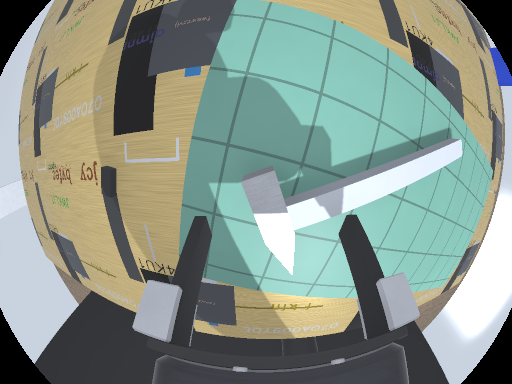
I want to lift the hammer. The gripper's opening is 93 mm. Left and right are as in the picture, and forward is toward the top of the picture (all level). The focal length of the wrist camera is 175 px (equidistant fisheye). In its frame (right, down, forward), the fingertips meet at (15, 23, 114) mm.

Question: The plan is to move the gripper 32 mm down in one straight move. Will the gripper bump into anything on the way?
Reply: Yes

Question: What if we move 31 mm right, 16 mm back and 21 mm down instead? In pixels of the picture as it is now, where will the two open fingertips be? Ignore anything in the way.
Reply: (256, 232) and (359, 228)

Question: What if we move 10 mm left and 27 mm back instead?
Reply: (201, 256) and (322, 256)

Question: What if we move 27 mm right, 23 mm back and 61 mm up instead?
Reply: (239, 328) and (404, 301)

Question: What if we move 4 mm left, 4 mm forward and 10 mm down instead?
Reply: (207, 215) and (333, 214)
